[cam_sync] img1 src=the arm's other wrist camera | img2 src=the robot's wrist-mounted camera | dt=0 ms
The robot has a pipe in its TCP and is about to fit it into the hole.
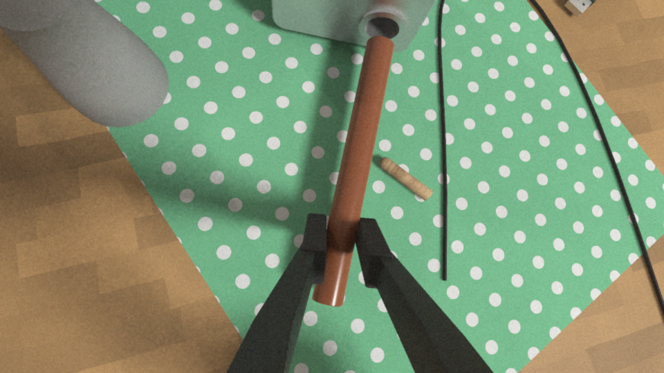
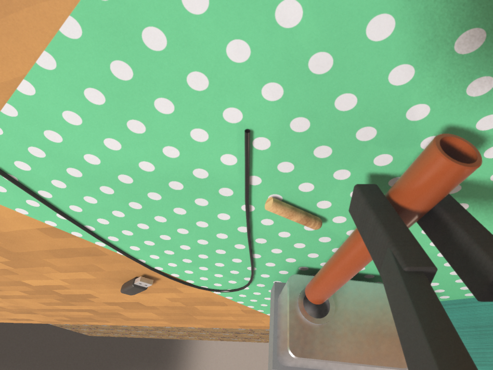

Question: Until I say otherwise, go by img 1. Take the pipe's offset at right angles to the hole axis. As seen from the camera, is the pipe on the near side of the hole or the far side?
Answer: far
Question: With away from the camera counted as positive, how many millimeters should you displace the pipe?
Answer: -6 mm
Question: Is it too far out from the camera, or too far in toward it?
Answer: Too far out from the camera, 6 mm.
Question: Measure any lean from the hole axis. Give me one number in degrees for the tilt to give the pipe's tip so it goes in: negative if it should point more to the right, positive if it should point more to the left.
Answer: +4°
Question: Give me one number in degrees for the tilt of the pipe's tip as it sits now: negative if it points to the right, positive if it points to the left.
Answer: -4°
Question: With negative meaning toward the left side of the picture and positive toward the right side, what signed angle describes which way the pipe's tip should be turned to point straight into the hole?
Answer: -4°
